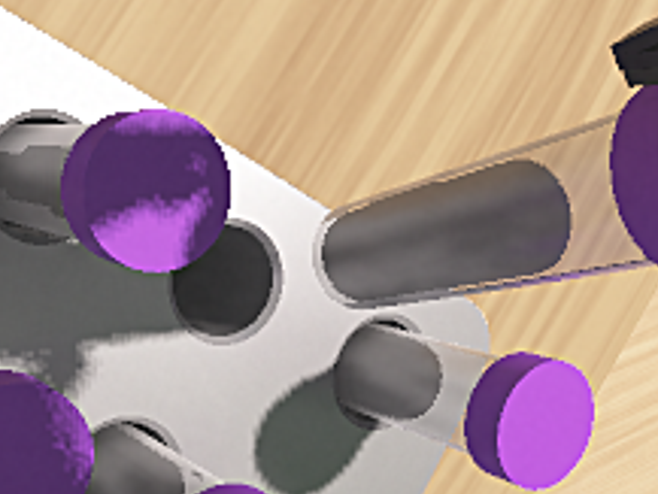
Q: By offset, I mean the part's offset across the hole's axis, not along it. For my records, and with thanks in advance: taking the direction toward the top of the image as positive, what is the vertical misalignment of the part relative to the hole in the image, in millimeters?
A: +9.2 mm
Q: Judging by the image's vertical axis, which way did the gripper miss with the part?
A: Up
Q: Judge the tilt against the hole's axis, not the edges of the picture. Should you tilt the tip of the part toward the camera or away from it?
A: toward
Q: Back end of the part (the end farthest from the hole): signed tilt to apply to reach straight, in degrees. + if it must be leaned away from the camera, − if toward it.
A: 7.9°
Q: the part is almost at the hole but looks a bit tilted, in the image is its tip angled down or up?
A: its tip is angled down.
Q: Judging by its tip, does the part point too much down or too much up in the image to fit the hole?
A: down
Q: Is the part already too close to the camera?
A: No
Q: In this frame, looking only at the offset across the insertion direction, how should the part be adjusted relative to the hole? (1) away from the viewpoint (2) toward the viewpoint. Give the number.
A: 2
